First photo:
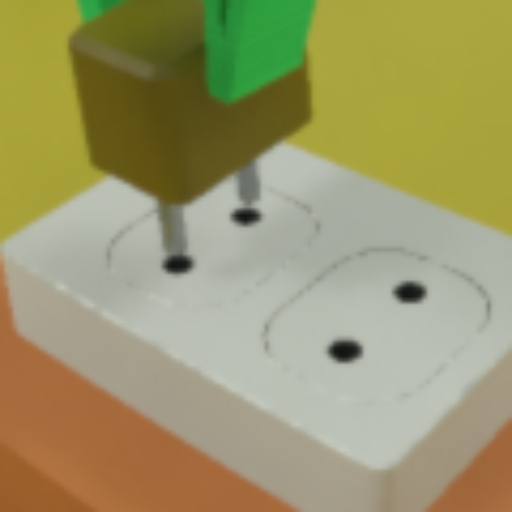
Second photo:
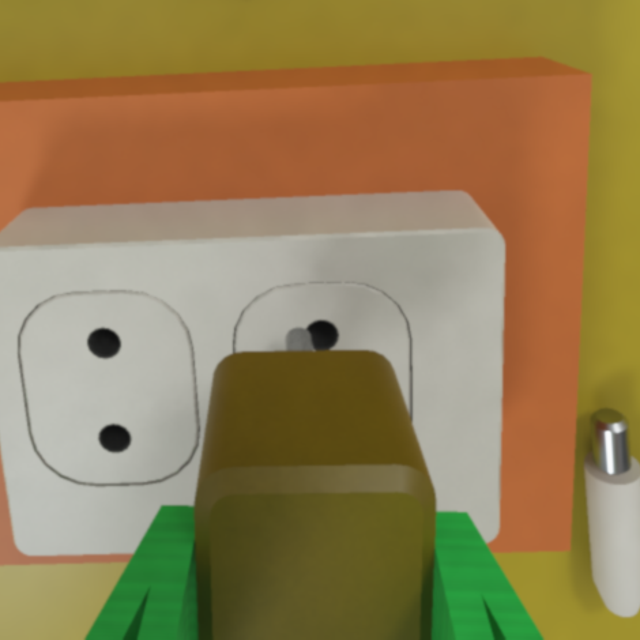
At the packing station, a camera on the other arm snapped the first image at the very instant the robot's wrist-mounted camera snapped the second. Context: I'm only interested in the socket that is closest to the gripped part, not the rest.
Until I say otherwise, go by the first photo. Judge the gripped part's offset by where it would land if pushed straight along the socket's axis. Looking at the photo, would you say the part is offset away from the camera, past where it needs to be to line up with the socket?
No
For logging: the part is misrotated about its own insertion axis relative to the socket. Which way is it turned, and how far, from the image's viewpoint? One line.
clockwise 2 degrees
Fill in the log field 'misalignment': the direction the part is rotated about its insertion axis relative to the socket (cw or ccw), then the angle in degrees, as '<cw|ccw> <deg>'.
cw 2
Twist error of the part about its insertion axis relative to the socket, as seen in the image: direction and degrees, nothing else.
clockwise 2°
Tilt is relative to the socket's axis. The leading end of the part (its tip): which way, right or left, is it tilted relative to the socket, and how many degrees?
Right, 3°
